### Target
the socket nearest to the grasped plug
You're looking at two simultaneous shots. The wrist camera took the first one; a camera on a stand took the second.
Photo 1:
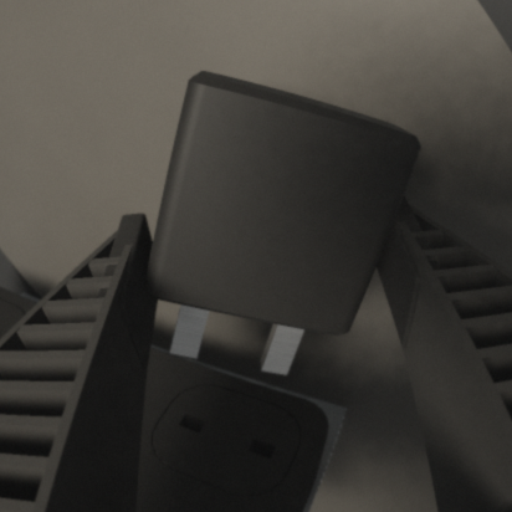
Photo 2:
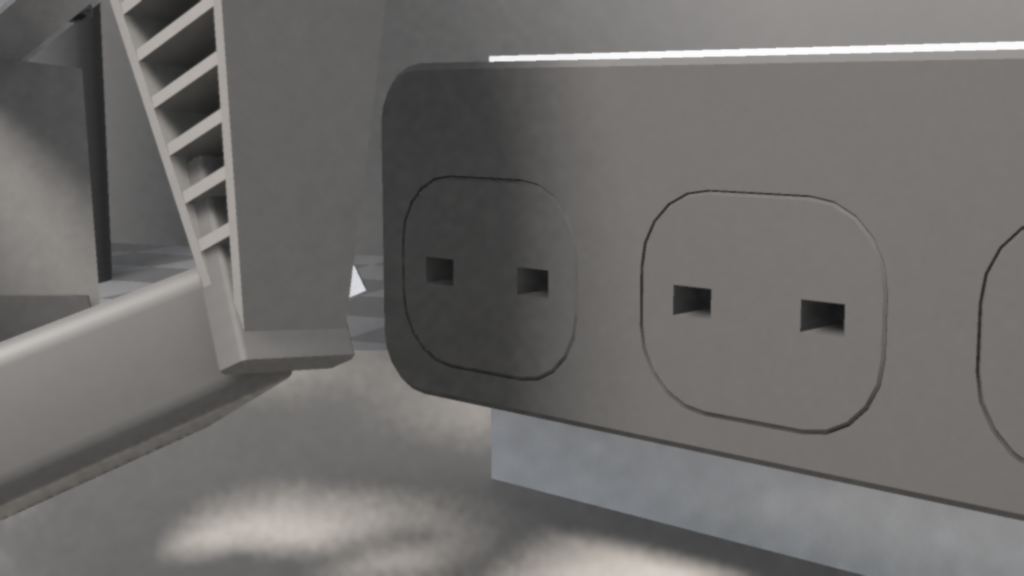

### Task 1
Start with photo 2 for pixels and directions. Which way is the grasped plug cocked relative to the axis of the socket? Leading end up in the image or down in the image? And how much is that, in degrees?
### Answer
Up, 14 degrees
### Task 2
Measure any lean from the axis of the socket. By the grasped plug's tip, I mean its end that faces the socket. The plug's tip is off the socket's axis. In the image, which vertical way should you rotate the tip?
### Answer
Down
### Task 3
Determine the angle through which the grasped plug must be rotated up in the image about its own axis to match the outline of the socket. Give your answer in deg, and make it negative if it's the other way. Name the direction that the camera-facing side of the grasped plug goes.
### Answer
-24
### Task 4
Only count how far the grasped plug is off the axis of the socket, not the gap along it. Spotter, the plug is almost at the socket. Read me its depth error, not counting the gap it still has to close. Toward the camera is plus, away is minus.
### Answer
-1.2 mm
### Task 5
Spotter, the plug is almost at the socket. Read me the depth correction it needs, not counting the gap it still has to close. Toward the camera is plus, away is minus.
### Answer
+1.2 mm
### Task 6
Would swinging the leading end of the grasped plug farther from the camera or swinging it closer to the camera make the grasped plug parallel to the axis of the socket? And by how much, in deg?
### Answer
Farther, 12 degrees
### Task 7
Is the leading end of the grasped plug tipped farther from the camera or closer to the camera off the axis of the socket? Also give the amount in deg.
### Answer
Closer, 12 degrees
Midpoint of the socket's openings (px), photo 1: (226, 436)
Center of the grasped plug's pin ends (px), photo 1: (228, 361)
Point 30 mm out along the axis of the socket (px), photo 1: (223, 369)
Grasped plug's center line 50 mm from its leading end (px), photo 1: (290, 159)
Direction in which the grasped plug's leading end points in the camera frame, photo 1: [-0.25, 0.89, 0.38]
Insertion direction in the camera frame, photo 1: [0.00, 0.82, 0.57]
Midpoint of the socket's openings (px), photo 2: (484, 276)
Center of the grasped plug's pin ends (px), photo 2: (327, 301)
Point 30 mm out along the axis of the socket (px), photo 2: (346, 295)
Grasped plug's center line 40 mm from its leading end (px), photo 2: (82, 404)
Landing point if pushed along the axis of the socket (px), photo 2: (480, 280)
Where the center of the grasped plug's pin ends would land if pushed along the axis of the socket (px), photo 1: (230, 435)
